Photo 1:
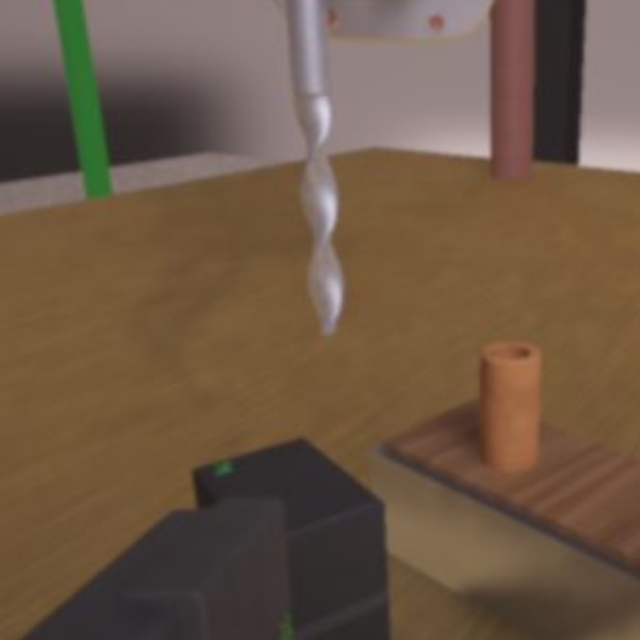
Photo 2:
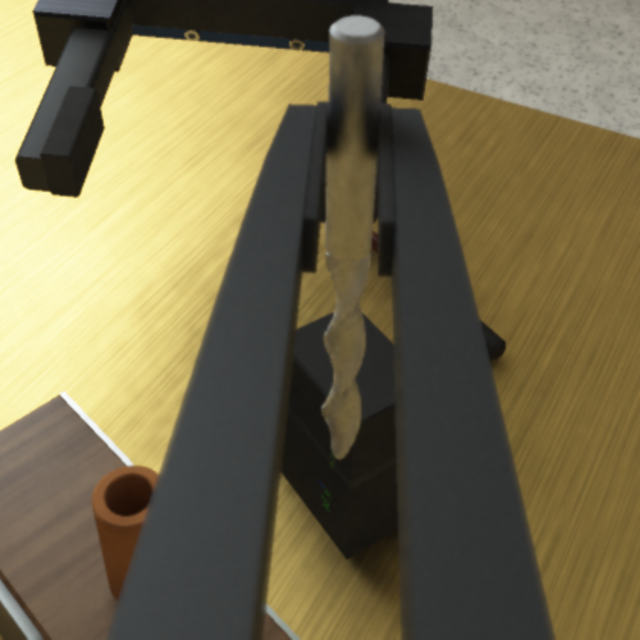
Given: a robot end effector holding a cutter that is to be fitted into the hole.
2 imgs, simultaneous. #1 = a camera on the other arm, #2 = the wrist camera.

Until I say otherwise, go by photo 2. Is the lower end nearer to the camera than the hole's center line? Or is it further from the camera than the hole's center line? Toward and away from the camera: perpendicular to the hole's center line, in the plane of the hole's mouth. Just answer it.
further
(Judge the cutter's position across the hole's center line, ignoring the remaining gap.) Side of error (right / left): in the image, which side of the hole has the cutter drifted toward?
Right
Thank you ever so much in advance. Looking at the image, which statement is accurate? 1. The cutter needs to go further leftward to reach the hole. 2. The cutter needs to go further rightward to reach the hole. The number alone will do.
1
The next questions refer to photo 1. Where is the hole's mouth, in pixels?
(510, 351)
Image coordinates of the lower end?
(328, 329)
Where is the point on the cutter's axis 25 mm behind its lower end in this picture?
(320, 212)
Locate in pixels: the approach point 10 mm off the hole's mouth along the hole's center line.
(511, 309)
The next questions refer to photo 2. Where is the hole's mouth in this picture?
(129, 494)
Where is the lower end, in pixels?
(340, 443)
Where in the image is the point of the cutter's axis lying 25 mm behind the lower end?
(344, 349)
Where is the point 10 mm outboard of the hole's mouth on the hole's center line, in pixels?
(123, 460)
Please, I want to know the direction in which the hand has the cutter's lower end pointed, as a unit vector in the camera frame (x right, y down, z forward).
[0.00, 0.80, 0.59]
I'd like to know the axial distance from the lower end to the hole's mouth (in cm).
0.8
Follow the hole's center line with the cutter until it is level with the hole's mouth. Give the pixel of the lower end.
(339, 469)
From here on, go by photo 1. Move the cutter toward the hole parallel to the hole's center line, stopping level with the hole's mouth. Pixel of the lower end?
(330, 364)
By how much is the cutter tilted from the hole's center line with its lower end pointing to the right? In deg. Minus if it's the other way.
0
